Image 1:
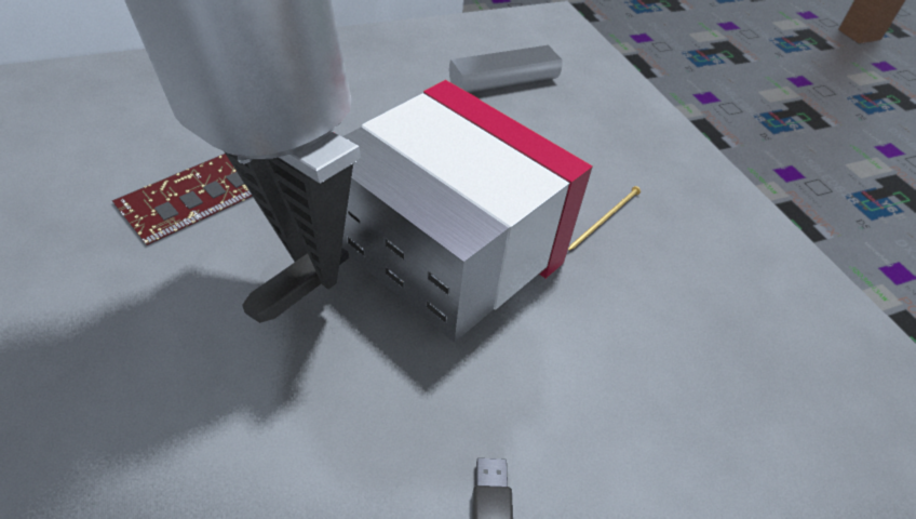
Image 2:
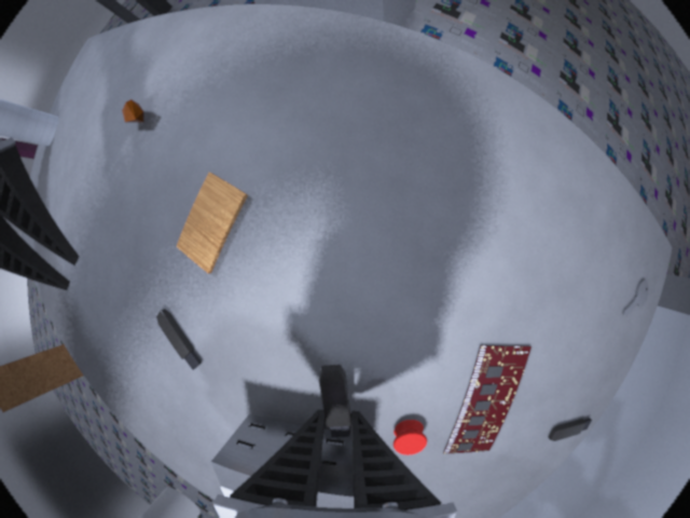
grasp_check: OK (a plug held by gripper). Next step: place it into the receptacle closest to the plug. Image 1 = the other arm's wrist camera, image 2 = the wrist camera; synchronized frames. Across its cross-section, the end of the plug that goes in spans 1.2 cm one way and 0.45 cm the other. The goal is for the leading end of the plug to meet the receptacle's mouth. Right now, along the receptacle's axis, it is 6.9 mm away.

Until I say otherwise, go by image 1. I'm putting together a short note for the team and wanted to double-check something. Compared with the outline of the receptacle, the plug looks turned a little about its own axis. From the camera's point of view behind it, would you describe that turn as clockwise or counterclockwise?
Counterclockwise

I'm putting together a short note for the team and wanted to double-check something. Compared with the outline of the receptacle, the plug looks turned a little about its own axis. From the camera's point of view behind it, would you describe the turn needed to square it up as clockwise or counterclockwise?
Clockwise

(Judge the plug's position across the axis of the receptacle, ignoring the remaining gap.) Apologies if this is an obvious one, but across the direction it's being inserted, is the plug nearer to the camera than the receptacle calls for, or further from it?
further

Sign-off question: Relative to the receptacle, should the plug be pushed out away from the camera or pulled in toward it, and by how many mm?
In toward the camera, 2.6 mm

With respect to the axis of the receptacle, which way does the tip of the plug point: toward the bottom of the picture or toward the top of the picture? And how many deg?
up, 3°

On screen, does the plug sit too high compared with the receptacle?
Yes

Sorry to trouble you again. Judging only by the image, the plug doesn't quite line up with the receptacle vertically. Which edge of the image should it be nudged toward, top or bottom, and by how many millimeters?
Bottom, 2.8 mm

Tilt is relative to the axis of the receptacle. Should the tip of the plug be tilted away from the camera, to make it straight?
No

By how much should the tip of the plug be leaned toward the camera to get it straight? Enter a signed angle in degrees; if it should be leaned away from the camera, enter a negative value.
7°
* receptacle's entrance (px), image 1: [356, 246]
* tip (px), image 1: [340, 249]
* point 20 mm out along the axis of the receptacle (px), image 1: [323, 267]
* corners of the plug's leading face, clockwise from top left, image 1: [330, 241], [348, 251], [349, 258], [331, 248]
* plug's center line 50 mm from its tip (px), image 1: [258, 308]
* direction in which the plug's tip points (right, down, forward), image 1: [0.59, -0.52, 0.62]
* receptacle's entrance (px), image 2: [335, 441]
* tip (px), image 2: [341, 435]
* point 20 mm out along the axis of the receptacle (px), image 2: [335, 420]
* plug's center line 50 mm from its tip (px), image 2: [331, 373]
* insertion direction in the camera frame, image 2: [-0.03, 1.00, 0.07]
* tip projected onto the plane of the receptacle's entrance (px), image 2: [340, 442]
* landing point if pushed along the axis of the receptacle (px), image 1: [351, 242]

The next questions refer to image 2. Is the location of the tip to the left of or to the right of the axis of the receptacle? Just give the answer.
right
